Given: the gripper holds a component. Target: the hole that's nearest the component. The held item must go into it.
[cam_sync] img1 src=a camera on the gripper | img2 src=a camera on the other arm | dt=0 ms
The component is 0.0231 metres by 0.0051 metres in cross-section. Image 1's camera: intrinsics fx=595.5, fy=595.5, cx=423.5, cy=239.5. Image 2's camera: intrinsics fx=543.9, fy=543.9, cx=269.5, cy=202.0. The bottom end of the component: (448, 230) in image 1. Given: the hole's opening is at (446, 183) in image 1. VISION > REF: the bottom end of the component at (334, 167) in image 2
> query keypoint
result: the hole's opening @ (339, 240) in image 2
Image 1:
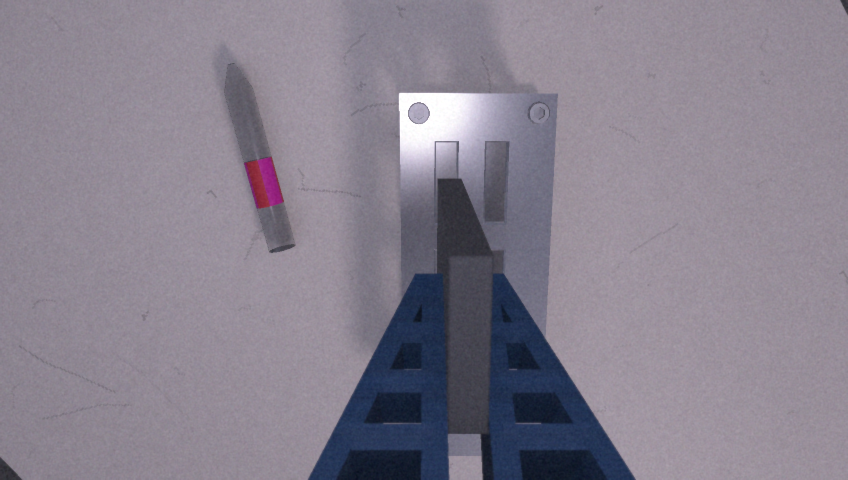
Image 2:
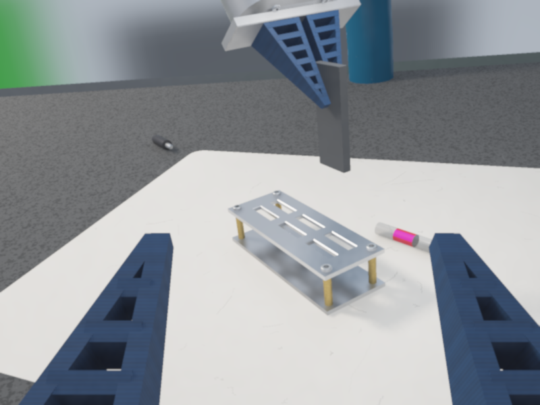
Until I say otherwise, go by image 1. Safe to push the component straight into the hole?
No. Shift the component 2 mm right and 4 mm up in the image. Then slide it straight in.
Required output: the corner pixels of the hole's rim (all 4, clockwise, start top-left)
(436, 142), (457, 142), (456, 223), (435, 223)
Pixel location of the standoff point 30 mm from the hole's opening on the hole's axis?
(452, 200)
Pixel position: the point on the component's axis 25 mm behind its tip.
(454, 262)
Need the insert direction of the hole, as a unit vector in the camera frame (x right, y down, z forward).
[-0.01, -0.23, 0.97]
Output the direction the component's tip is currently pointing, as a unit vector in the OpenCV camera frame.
[0.00, -0.25, 0.97]
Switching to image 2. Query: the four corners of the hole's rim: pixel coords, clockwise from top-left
(324, 234), (331, 231), (356, 245), (348, 249)
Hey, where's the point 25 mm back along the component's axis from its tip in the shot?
(332, 126)
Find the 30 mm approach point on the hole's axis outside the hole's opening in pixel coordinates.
(337, 197)
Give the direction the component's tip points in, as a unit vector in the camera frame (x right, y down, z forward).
[0.10, 0.90, 0.42]
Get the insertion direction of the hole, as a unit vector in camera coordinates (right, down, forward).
[0.10, 0.89, 0.44]
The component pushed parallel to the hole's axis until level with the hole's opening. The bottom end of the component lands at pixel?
(338, 237)
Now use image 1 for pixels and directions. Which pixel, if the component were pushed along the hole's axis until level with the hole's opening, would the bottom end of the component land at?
(440, 195)
